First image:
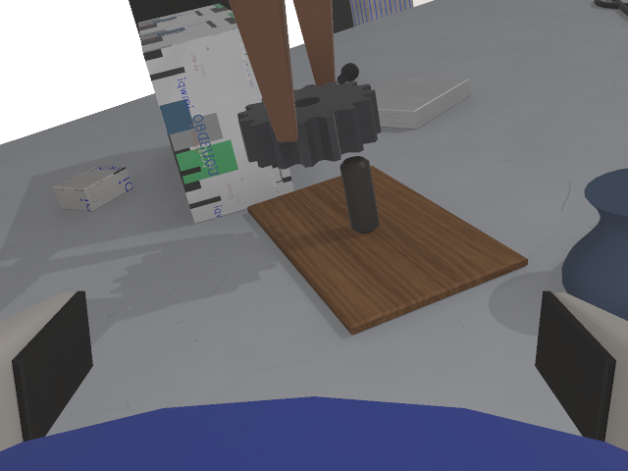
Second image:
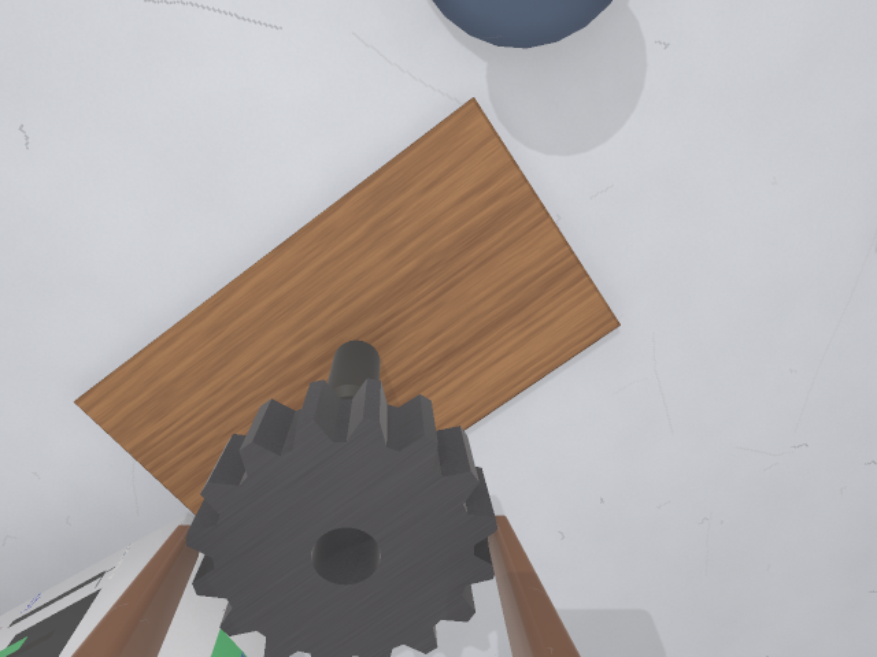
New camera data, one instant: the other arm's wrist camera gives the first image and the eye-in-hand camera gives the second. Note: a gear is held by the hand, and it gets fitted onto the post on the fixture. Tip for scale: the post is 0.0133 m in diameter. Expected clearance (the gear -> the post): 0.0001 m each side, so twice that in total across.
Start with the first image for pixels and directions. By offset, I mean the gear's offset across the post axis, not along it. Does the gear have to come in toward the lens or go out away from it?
in

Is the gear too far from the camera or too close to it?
Too far from the camera, by 4 mm.

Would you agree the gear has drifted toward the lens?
No

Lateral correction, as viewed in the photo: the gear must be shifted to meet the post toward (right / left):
Right
